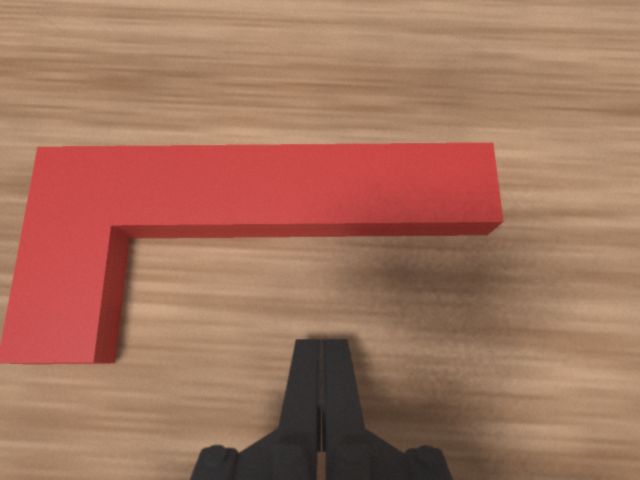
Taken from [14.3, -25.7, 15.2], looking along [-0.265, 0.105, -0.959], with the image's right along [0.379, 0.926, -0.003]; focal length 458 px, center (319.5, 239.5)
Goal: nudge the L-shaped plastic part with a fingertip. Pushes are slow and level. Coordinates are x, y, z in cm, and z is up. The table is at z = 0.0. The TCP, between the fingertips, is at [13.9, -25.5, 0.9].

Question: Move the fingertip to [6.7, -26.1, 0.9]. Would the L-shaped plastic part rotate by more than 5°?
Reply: Yes
